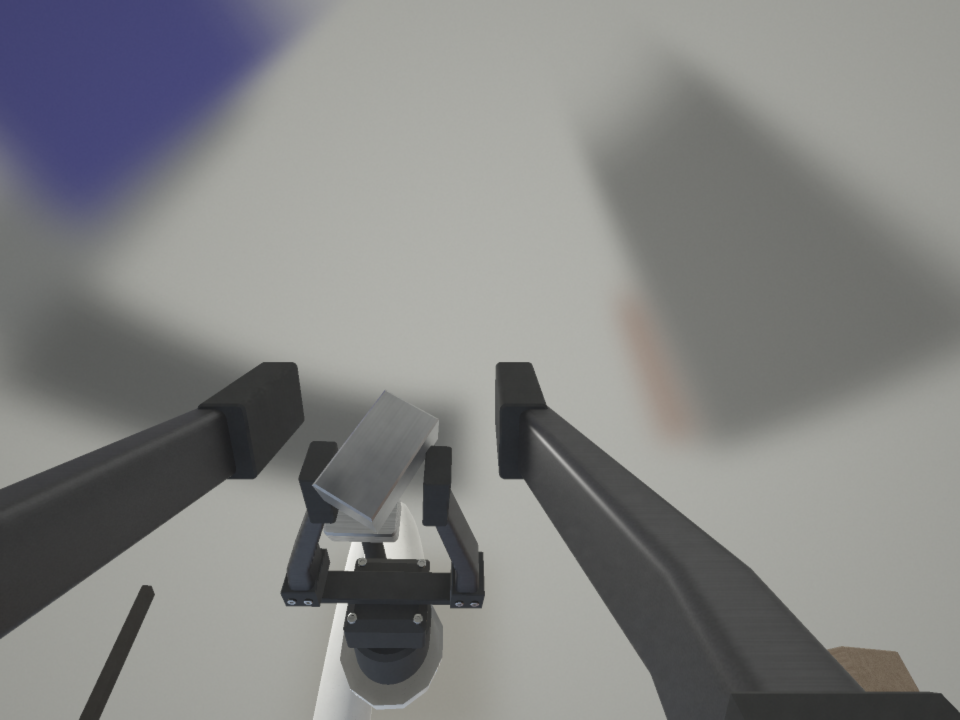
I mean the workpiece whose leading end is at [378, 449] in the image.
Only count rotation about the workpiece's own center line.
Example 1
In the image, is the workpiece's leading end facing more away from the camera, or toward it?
Toward
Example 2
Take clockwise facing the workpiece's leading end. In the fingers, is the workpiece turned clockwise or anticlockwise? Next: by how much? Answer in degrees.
Clockwise, 28°
